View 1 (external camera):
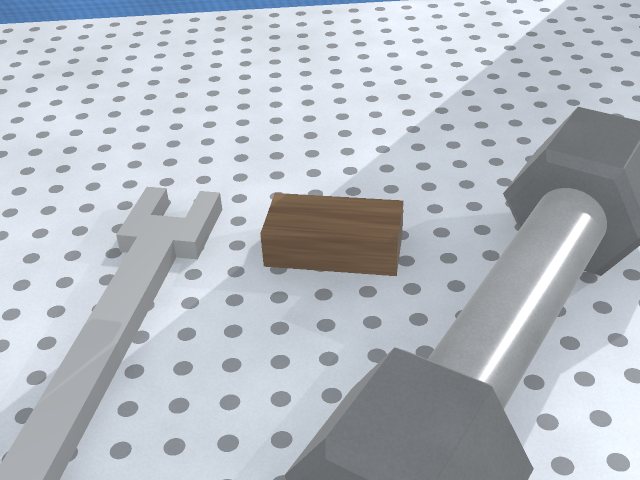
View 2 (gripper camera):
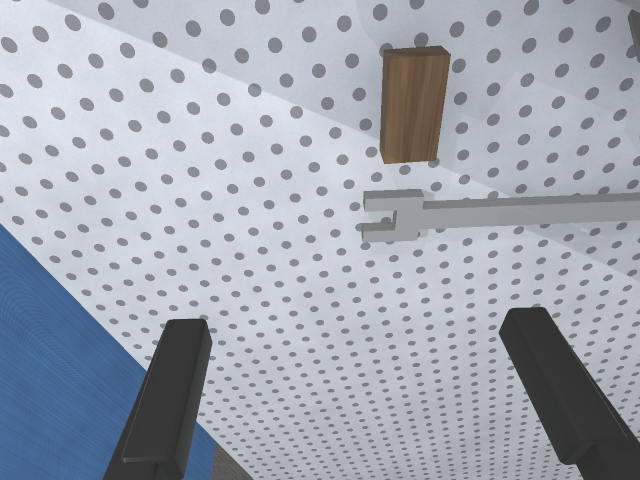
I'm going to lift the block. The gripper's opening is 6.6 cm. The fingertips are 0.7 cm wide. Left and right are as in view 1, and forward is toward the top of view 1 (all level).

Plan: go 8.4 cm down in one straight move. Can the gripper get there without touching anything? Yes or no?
Yes
